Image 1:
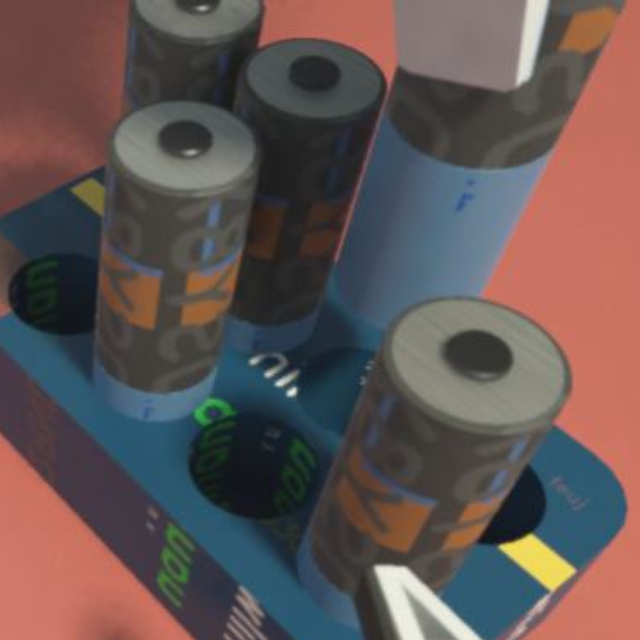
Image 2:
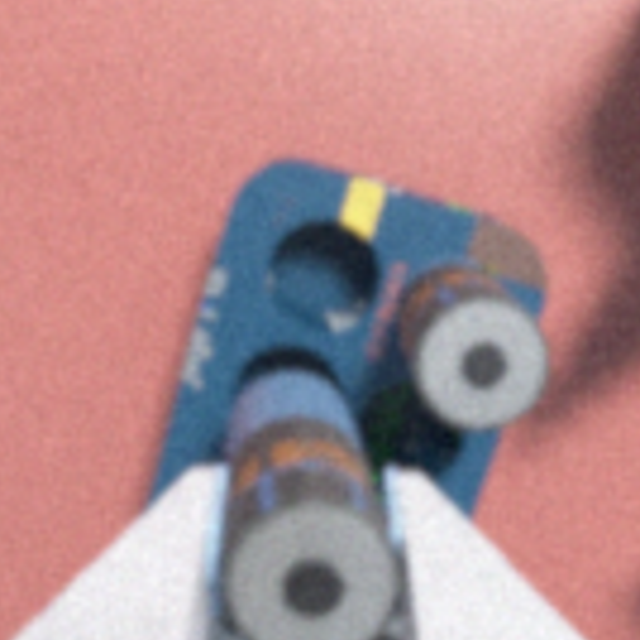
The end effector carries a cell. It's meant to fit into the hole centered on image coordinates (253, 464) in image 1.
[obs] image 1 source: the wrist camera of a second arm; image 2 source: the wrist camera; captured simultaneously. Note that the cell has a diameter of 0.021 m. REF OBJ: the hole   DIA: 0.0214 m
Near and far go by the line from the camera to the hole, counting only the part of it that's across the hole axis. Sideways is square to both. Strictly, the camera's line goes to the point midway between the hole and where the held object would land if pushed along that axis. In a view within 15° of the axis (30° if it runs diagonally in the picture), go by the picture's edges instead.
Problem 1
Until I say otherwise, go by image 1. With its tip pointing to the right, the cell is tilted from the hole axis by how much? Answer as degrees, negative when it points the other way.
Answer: 0
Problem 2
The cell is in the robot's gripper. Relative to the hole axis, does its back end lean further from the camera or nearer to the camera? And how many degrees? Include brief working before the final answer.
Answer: If it were straight, the cell would be seen about 49° from end-on
It's seen about 46° from end-on
Its back end leans 49 - 46 = 3° nearer to the camera, so its tip points further from the camera
Final answer: nearer, 3°
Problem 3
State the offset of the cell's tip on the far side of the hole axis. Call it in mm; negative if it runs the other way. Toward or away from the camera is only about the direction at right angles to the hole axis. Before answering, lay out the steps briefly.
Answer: Image 1: tip at [405, 283], hole at [253, 464]
Image 2: tip at [289, 432], hole at [410, 434]
Let g be the gap along the axis, d the offset away from image 1's camera, and s the offset to the right in image 1
s ≈ 12.7 mm
In image 1 it looks 31.7 mm out along the axis: 0.62 g + 0.79 d - 0.05 s = 31.7
In image 2 it looks -19.6 mm across the axis (right is positive): -1.0 d + 0.06 s = -19.6
Solving: g = 26.2 mm, d = 20.4 mm
Final answer: 20.4
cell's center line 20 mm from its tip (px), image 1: [447, 176]
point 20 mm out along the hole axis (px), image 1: [277, 383]
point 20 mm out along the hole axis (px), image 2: [419, 464]
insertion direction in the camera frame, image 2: [0.00, -0.25, 0.97]
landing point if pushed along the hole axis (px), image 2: [292, 396]
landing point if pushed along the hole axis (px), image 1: [359, 398]
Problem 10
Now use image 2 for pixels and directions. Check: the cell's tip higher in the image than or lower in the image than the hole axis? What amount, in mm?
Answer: higher, 7.5 mm
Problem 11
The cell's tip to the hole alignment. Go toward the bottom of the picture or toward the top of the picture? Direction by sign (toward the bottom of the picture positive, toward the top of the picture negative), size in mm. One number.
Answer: 7.5
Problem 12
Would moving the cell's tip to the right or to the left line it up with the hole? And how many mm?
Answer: right, 22.8 mm
